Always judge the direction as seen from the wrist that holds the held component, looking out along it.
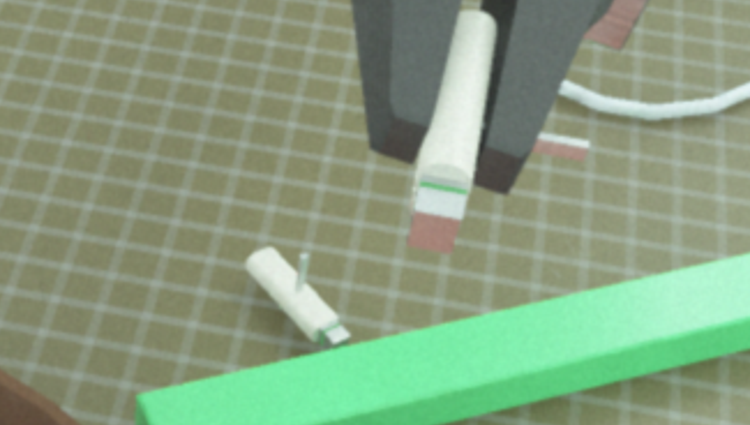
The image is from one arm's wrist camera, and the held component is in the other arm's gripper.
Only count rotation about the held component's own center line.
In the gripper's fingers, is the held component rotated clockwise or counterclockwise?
clockwise
